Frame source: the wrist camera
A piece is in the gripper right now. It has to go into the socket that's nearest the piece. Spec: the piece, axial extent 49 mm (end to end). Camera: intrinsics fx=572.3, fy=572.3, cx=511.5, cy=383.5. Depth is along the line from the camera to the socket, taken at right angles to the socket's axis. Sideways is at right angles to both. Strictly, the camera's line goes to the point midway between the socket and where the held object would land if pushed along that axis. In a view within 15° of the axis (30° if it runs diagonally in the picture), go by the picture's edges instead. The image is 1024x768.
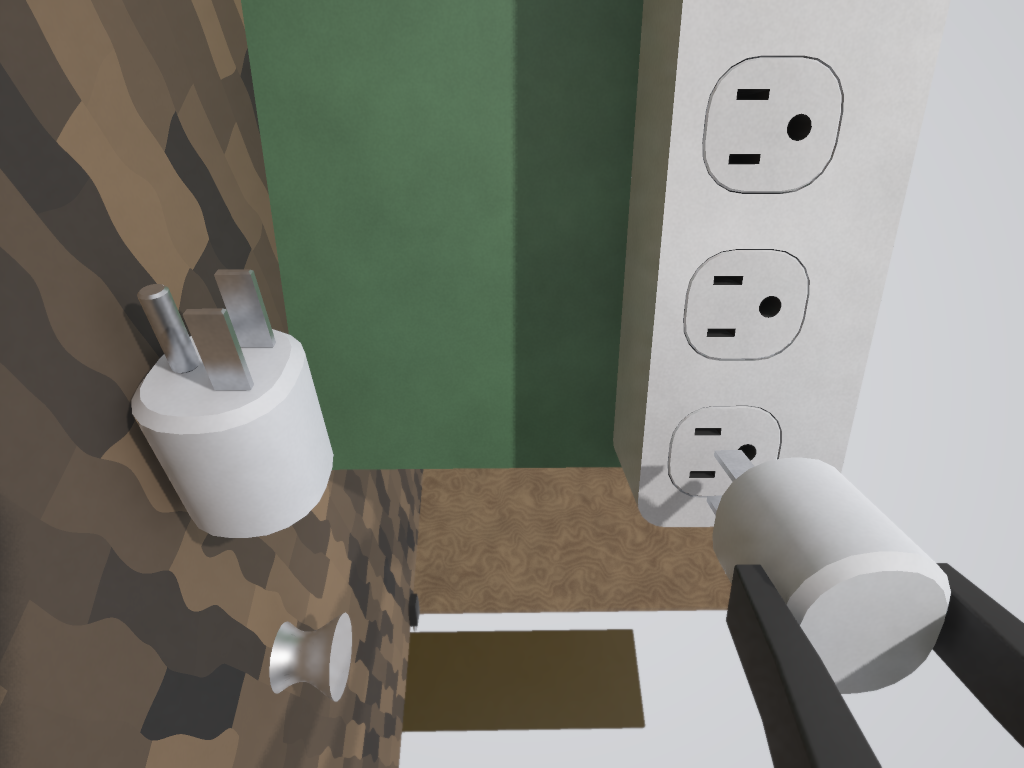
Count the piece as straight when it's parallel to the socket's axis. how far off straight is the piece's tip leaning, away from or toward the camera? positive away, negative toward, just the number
-3°
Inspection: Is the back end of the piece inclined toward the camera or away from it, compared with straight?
The back end is inclined 3° away from the camera.
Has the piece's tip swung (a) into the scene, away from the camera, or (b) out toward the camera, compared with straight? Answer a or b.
b
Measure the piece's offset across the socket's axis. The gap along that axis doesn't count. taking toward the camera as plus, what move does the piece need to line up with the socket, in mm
-1.7 mm
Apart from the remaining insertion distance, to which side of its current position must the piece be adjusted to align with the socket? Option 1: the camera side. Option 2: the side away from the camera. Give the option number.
2
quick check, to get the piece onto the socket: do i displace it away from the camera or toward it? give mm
away from the camera, 1.7 mm
